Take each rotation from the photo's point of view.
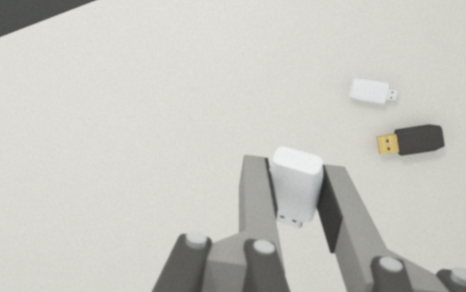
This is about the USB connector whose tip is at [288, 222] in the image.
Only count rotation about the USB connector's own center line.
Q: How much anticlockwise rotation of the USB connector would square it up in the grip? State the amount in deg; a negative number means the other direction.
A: 19
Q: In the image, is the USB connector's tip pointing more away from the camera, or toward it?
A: Away
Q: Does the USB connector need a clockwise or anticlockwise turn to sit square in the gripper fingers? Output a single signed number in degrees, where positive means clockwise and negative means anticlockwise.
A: -19
